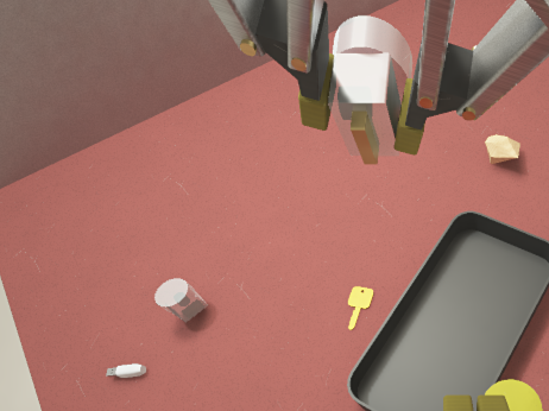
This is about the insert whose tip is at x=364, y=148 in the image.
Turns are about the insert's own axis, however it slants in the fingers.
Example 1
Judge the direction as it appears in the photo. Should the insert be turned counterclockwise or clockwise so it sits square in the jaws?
clockwise

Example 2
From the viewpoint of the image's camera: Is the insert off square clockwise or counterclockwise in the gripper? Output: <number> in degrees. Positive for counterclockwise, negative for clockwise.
+17.6

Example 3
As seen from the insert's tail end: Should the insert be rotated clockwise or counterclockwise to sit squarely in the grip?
counterclockwise

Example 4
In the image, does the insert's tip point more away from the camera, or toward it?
toward

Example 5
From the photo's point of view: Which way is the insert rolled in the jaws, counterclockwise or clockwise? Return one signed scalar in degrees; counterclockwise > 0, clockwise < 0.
+17.6
